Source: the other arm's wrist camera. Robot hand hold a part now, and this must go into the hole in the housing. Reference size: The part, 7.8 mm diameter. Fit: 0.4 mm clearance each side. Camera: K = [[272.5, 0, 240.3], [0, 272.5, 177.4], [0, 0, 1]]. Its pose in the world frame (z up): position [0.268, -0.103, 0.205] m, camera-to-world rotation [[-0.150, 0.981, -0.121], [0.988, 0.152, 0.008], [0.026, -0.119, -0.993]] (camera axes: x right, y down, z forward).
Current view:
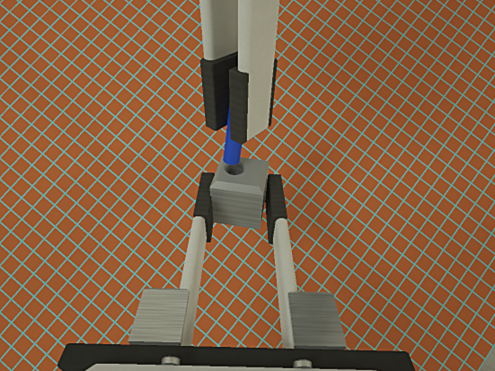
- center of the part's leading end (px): (231, 160)
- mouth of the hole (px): (234, 167)
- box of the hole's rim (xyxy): [225, 162, 243, 173]
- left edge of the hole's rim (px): (225, 167)
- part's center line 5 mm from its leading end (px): (232, 151)
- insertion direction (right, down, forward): [-0.01, 0.74, 0.68]
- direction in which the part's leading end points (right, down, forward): [-0.14, 0.83, 0.54]
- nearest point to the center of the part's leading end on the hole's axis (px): (234, 162)
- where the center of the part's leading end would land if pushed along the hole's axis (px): (231, 165)
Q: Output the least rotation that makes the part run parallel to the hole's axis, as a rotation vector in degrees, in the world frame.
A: [4, 10, 5]
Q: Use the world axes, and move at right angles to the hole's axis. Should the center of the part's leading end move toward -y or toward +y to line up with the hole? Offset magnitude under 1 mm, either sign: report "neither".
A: +y
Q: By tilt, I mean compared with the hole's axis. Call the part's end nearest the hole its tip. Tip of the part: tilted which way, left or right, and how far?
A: 8° to the left
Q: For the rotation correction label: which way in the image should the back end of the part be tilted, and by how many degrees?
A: Left, 8°
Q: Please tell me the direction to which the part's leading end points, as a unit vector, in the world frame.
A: [0.77, -0.01, -0.64]
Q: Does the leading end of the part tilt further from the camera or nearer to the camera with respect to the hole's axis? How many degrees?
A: 9° nearer
